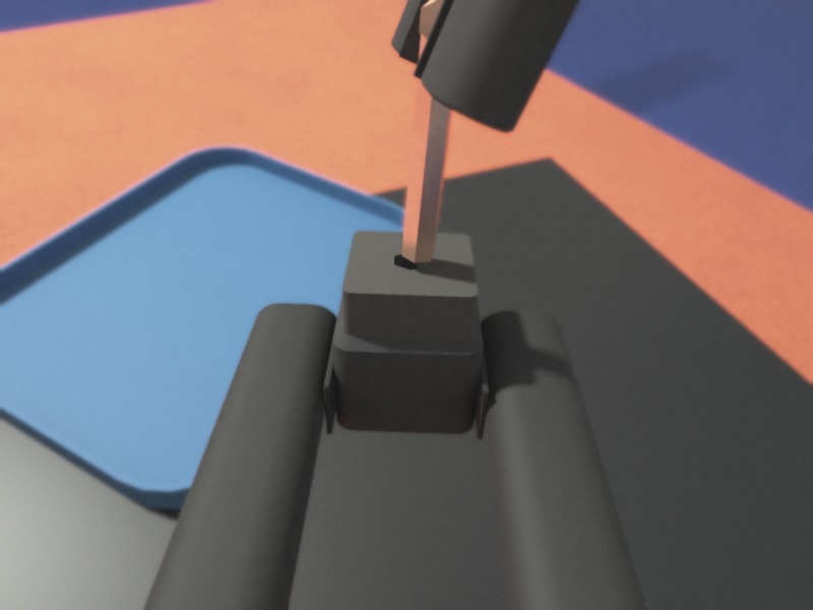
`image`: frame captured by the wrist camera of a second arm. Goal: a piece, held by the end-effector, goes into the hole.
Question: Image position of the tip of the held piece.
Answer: [418, 255]
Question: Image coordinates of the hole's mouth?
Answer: [410, 260]
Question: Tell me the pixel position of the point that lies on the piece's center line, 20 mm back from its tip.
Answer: [433, 112]
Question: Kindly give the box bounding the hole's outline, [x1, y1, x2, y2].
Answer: [394, 252, 427, 269]
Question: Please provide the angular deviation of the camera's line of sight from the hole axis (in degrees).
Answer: 62°
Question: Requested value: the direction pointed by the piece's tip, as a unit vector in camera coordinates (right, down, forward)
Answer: [-0.08, 0.80, 0.59]
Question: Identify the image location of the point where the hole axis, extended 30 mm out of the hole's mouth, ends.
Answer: [419, 29]
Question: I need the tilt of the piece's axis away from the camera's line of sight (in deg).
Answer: 58°
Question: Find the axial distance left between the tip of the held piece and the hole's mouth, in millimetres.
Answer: 1.3 mm
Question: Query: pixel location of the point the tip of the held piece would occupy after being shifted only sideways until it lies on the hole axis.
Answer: [411, 252]
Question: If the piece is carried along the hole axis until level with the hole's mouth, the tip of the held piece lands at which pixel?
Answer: [417, 264]
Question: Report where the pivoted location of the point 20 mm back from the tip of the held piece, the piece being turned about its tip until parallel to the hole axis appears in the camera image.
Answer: [424, 108]
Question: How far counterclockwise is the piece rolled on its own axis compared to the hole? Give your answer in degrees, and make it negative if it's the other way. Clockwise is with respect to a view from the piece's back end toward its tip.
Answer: -12
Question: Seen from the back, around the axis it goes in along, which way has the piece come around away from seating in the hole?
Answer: Clockwise
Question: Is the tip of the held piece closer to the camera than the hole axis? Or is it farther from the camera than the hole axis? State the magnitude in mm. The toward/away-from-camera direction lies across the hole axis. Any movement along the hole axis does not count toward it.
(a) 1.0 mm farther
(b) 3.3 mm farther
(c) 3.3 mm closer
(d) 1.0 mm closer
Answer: d
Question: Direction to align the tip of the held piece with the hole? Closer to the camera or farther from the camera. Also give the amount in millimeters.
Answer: Farther, 1.0 mm
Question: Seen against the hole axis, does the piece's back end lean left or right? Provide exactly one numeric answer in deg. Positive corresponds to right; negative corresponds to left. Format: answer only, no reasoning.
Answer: 3
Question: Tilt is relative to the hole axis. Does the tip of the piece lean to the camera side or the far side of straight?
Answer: It leans to the far side, by 4°.
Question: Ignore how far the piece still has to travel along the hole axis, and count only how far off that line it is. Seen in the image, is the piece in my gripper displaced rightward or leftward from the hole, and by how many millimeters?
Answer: Rightward, 1.0 mm
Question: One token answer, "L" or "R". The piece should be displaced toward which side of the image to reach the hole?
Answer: L
